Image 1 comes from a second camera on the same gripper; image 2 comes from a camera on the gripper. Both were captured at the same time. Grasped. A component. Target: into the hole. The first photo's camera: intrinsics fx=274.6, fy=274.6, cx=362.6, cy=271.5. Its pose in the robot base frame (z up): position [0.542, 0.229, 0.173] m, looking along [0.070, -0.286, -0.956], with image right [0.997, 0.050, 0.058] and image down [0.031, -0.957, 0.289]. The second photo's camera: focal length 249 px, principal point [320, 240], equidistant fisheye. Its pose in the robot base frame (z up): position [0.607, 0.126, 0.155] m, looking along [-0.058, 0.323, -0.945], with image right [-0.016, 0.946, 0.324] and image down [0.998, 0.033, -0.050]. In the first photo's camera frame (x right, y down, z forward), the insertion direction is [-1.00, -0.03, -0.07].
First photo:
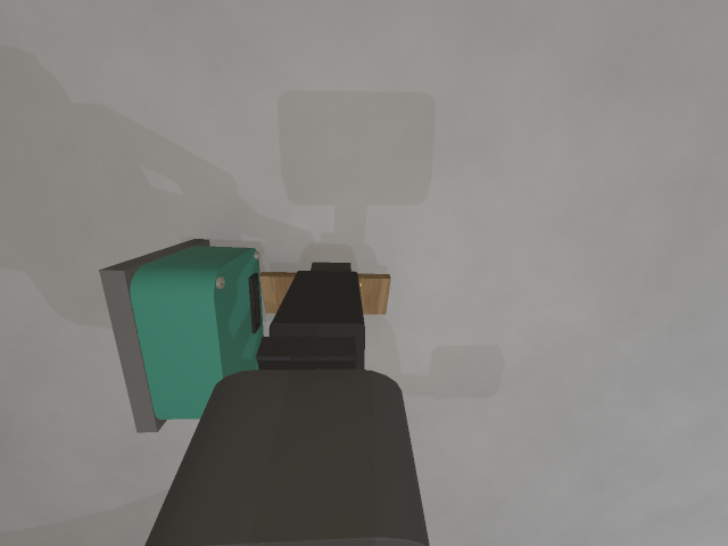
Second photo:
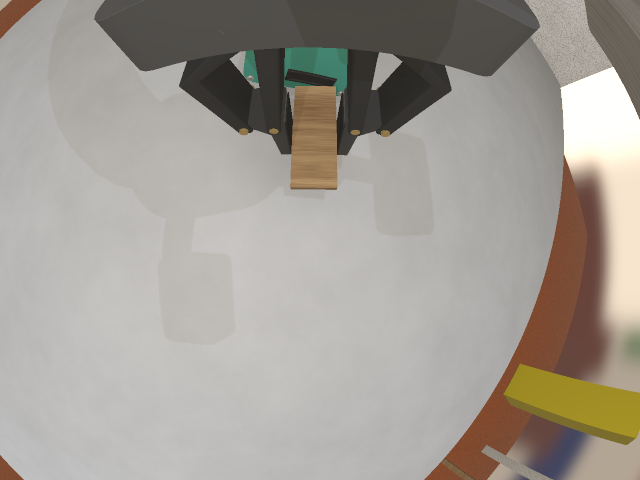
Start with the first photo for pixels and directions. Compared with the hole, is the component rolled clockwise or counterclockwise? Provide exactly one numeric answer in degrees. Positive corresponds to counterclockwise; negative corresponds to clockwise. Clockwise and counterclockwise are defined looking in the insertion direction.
+17
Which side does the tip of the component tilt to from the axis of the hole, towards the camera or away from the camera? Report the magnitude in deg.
0 deg
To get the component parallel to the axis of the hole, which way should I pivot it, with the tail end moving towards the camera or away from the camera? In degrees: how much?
0 deg
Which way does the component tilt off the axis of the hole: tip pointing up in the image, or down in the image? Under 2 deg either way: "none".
none
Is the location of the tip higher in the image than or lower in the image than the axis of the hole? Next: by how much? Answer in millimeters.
Higher, 5.8 mm
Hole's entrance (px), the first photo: [257, 303]
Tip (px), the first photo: [263, 293]
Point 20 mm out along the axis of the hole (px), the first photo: [292, 304]
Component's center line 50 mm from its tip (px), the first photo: [348, 294]
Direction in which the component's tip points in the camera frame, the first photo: [-1.00, -0.02, -0.07]
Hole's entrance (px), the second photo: [310, 80]
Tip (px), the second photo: [315, 87]
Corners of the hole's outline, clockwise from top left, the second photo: [291, 73], [332, 82], [329, 86], [289, 78]
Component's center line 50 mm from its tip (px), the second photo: [314, 151]
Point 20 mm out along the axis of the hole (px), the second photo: [309, 103]
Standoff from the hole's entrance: 2.9 mm
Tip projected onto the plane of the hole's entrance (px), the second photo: [315, 84]
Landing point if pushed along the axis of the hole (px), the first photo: [258, 293]
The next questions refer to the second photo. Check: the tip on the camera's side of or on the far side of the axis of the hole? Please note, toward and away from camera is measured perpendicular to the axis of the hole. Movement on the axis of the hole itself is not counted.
Far side
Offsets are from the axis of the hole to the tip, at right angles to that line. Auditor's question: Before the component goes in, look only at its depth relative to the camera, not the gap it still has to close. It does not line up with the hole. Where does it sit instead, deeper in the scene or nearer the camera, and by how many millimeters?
Deeper in the scene, 5.1 mm
